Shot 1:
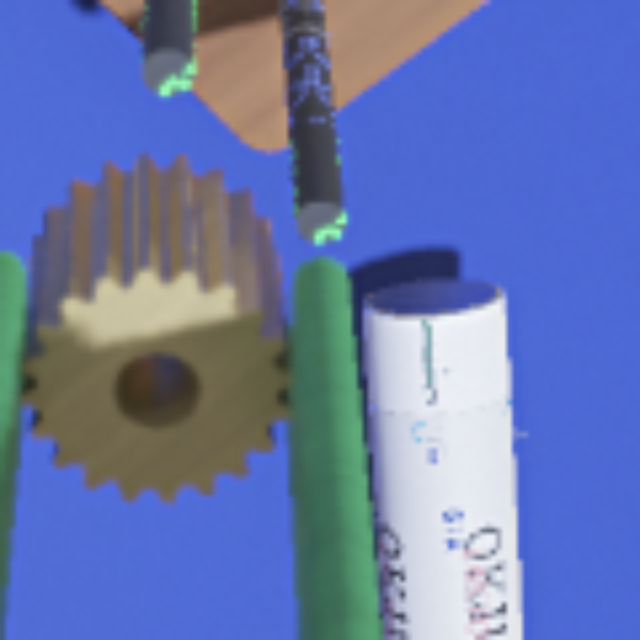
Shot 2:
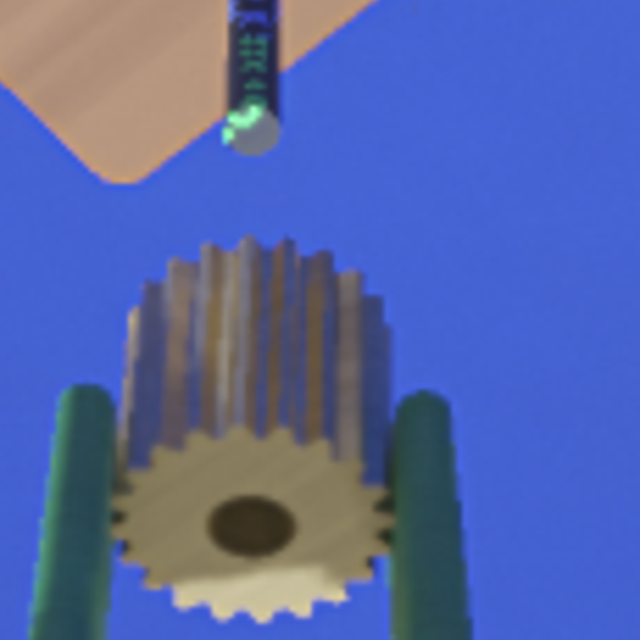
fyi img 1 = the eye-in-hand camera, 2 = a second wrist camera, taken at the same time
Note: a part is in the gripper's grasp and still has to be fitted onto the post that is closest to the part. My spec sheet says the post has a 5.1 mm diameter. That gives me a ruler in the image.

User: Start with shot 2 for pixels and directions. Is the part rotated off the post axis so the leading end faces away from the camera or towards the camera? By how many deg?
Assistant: 8 degrees towards
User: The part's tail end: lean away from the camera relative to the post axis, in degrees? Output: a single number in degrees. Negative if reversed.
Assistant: +8
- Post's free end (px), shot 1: (167, 72)
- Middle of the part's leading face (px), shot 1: (154, 265)
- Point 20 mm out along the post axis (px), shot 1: (166, 187)
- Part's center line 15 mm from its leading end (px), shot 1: (156, 352)
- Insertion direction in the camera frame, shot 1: [0.03, -0.38, 0.92]
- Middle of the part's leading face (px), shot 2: (259, 336)
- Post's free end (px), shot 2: (252, 131)
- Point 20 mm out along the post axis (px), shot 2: (249, 248)
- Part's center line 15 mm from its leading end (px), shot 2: (253, 469)
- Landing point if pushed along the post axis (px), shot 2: (262, 136)
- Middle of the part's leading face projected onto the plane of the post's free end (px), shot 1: (158, 68)
